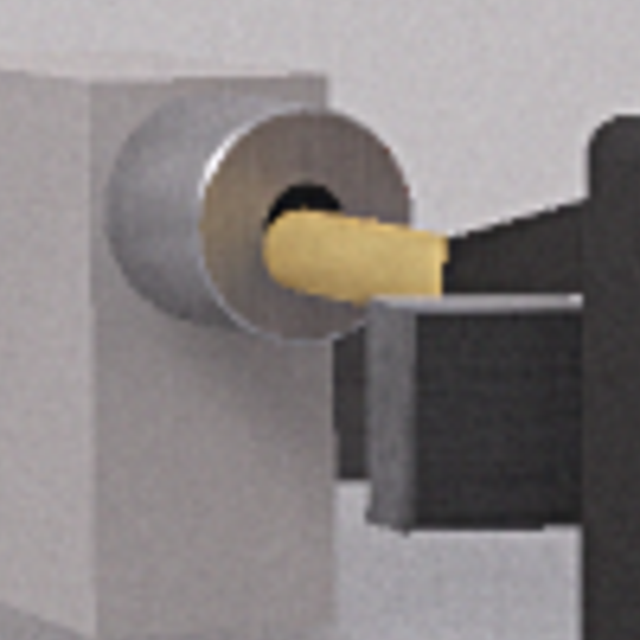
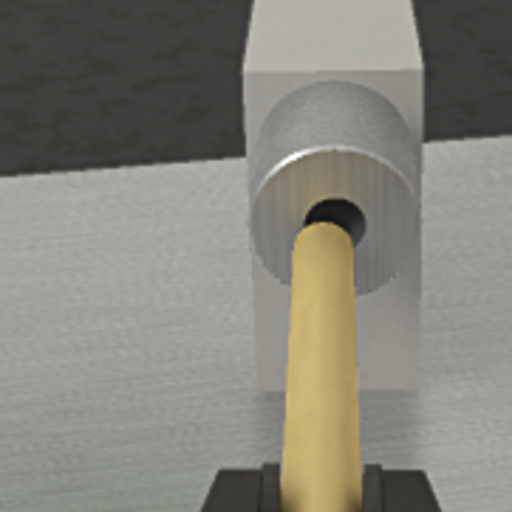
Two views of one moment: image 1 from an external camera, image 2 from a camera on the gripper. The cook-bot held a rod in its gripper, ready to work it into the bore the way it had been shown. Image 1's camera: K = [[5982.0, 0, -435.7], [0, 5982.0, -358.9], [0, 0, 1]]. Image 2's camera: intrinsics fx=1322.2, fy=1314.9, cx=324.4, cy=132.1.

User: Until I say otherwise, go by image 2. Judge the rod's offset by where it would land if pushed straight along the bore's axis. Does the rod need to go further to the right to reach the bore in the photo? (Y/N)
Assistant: Y
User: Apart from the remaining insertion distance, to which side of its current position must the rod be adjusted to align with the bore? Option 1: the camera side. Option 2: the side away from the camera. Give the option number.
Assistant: 1
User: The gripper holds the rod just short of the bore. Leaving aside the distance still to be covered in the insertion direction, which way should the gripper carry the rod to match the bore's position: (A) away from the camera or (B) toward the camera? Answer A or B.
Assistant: B
